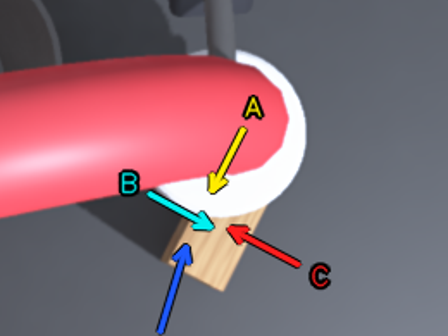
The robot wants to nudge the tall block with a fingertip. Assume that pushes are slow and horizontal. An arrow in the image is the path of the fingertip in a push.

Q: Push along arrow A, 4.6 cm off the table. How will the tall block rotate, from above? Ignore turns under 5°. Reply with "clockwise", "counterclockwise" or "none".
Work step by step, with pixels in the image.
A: The push goes from (243, 129) to (212, 190).
In the image, it goes mostly down.
The center of mass is at (211, 232).
The push's line passes left of the center of mass.
Pushing down, left of the center of mass, turns it counterclockwise.
Answer: counterclockwise
